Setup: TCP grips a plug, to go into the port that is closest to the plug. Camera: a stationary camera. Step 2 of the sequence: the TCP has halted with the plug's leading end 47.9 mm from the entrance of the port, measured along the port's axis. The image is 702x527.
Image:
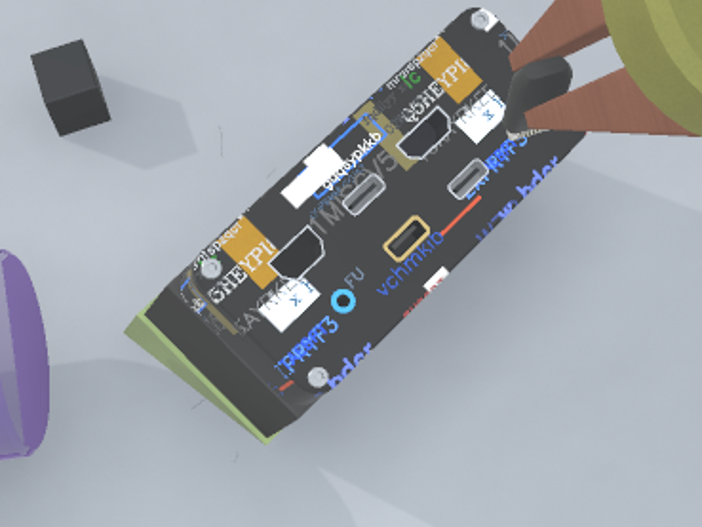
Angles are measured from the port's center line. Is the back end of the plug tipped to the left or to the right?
left
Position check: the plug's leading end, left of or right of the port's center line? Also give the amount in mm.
right, 3.1 mm
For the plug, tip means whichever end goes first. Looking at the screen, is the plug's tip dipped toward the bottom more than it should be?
Yes
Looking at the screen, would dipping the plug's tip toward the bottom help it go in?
No
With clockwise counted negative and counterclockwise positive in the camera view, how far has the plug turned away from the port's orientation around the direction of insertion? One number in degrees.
-28°
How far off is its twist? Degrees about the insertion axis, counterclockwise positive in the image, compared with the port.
-28
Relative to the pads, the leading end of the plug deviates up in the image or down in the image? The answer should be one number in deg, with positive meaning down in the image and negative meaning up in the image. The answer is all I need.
+17
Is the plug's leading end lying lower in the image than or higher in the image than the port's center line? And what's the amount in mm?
higher, 3.2 mm
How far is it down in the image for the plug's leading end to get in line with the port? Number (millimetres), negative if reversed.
+3.2
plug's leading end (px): (528, 128)
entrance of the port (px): (468, 178)
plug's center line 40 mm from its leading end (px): (545, 67)
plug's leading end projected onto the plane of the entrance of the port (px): (478, 169)
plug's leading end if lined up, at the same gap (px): (517, 138)
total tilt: 14°
